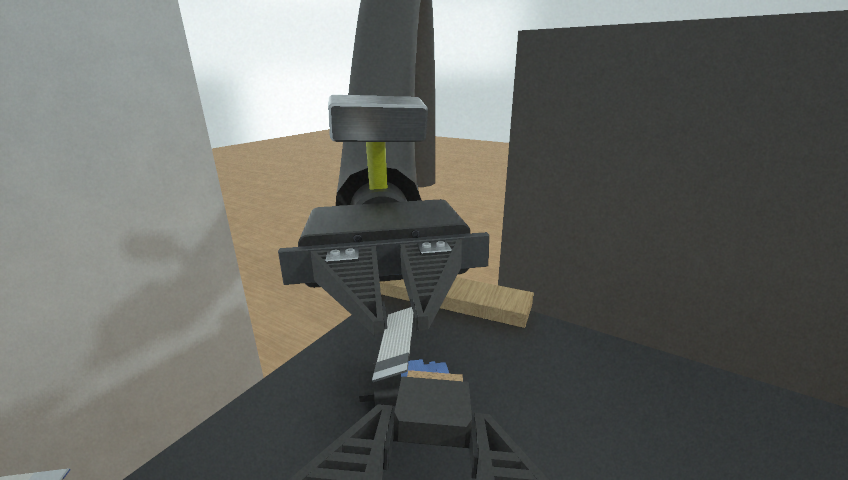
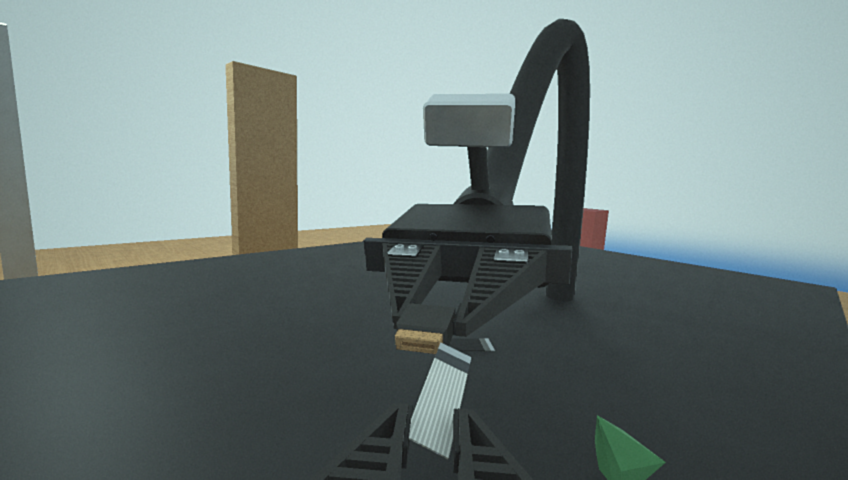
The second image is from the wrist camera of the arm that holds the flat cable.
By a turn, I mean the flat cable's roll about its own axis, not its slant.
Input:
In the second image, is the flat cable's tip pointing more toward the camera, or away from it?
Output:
Away
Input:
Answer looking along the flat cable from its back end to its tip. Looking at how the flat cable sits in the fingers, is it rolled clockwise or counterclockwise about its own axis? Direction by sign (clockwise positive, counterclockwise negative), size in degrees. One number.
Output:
+19
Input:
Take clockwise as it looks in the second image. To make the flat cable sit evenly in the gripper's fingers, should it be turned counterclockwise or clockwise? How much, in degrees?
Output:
Counterclockwise, 19°
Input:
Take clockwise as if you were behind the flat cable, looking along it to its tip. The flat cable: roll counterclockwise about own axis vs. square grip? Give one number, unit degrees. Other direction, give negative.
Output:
-19
